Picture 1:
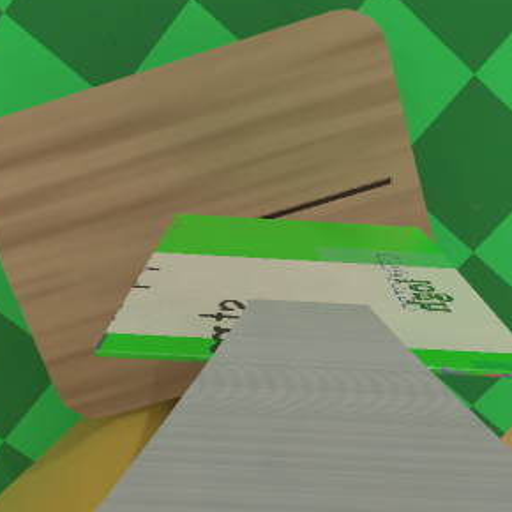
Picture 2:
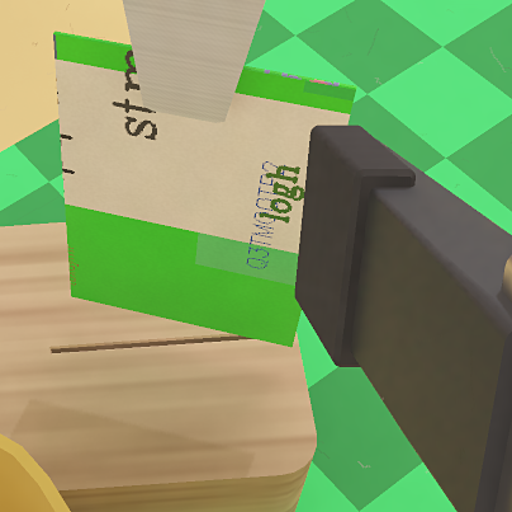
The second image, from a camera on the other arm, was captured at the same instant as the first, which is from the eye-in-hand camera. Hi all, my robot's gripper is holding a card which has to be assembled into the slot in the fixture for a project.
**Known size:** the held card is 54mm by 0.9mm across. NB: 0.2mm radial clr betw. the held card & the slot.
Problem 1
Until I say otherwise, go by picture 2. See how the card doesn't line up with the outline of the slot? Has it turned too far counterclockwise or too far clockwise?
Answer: clockwise
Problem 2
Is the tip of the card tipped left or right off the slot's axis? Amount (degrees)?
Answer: 0°
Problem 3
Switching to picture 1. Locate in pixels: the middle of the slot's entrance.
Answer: [279, 214]
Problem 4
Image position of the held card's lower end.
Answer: [298, 222]
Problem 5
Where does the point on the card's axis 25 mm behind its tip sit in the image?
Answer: [303, 248]
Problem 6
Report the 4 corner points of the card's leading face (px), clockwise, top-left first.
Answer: [183, 213], [413, 226], [412, 230], [183, 217]
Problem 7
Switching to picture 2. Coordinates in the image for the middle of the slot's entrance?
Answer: [160, 342]
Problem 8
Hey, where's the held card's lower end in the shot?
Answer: [179, 320]
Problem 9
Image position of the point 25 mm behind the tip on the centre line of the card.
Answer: [184, 260]
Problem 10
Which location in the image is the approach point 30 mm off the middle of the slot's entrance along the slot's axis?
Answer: [164, 273]
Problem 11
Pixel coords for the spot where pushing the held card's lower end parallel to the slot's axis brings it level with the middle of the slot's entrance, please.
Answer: [178, 344]
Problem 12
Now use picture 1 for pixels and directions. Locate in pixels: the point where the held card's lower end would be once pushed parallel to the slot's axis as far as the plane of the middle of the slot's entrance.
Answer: [297, 213]
